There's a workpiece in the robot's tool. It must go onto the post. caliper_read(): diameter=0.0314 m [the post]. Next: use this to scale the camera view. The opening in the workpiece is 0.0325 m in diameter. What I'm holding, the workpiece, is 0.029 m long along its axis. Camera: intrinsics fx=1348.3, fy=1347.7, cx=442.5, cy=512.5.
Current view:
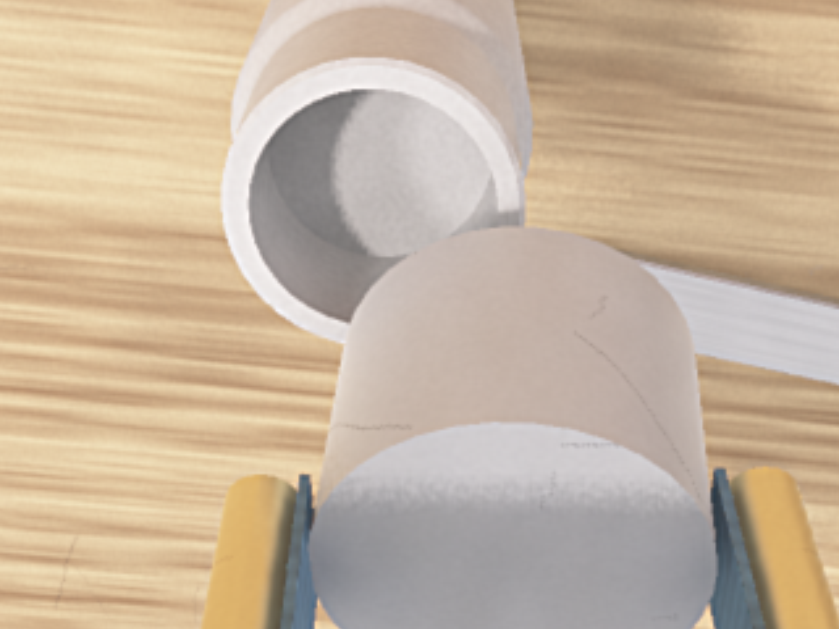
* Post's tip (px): [373, 213]
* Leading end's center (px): [517, 374]
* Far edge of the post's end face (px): [378, 344]
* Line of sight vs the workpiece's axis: 40 degrees
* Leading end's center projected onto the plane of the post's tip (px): [515, 352]
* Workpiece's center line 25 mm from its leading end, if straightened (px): [529, 506]
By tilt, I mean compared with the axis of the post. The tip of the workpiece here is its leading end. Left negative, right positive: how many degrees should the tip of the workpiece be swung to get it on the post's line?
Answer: -4°
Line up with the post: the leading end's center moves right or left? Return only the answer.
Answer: Left
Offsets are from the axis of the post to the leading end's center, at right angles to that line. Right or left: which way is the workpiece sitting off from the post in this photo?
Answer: right
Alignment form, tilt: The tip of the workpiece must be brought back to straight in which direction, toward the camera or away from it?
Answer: The tip must be brought back 11° away from the camera.
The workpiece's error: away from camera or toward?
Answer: Away from the camera.
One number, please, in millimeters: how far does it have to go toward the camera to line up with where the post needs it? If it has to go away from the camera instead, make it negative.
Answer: +16 mm
